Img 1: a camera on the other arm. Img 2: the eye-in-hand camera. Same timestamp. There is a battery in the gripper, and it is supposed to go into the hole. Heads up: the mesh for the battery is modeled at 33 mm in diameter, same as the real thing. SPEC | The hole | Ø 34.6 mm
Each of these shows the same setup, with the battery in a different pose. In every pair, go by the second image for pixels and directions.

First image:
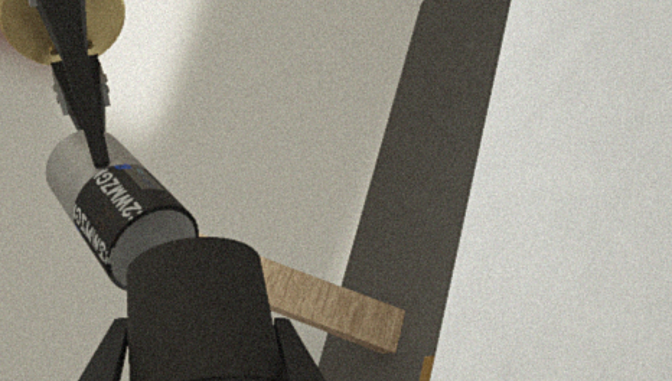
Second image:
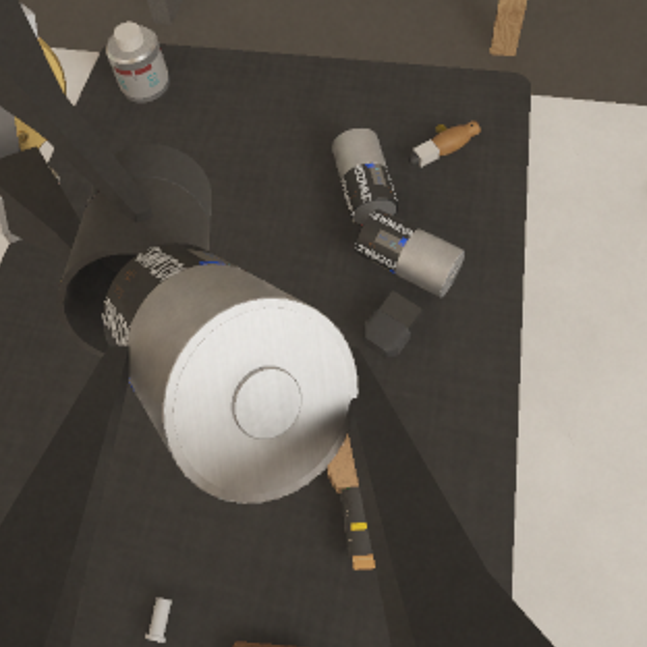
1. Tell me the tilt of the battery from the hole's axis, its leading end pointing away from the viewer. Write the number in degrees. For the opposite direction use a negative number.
+29

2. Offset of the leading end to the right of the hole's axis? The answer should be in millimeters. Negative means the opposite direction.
+10.4

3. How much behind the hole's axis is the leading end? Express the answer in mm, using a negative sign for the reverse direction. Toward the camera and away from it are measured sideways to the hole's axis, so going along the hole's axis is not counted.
-13.0
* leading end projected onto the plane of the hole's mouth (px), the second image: (177, 274)

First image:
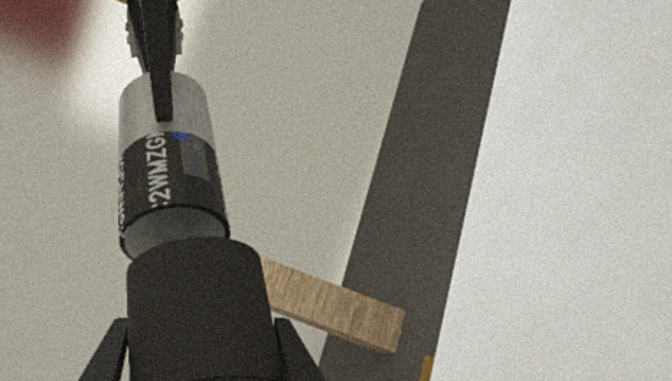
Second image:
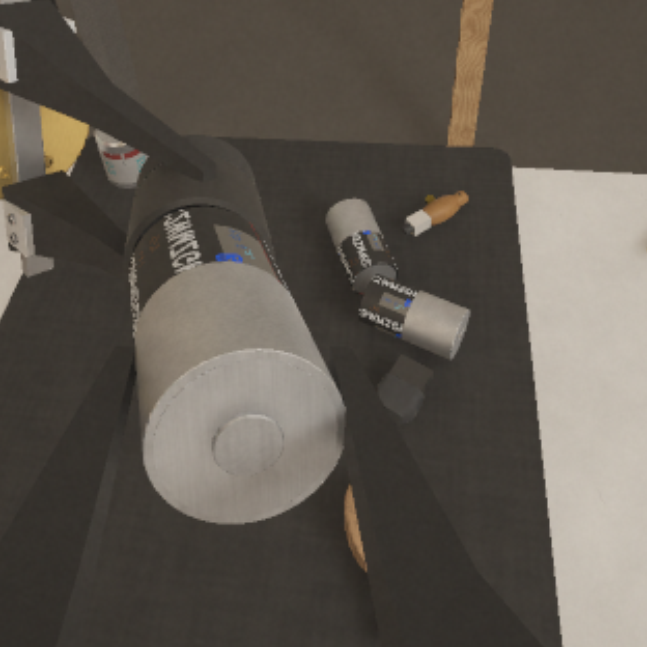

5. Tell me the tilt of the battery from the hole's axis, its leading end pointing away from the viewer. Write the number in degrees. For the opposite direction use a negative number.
0

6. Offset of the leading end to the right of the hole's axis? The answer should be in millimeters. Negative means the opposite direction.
+0.2

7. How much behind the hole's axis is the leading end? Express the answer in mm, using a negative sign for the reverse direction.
-4.5
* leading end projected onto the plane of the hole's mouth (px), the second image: (199, 252)

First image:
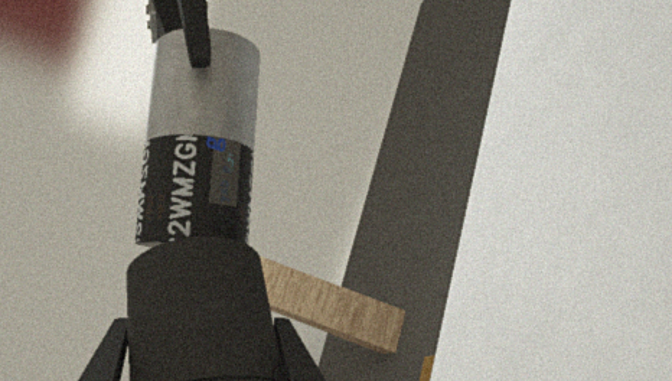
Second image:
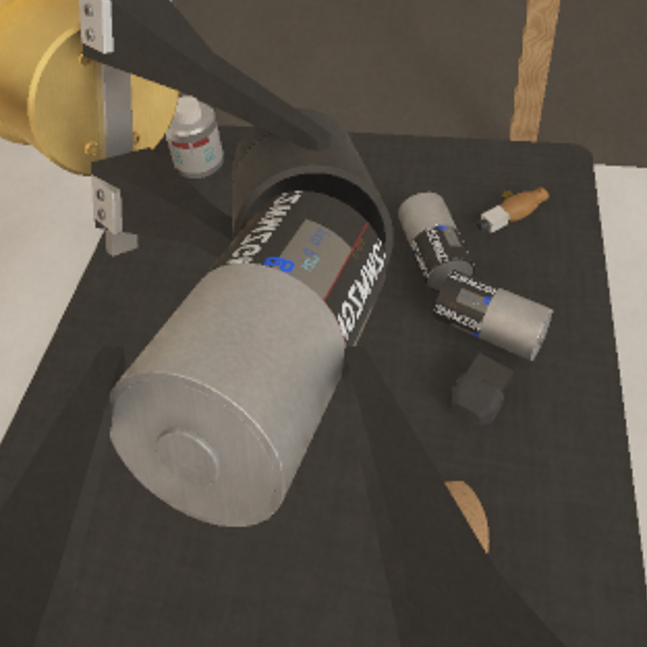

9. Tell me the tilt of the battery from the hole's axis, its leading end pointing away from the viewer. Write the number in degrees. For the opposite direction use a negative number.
-4

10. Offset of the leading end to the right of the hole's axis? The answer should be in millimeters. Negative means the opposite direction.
0.0

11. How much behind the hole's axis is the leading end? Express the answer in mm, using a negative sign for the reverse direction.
-0.1
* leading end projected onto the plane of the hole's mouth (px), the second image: (312, 241)
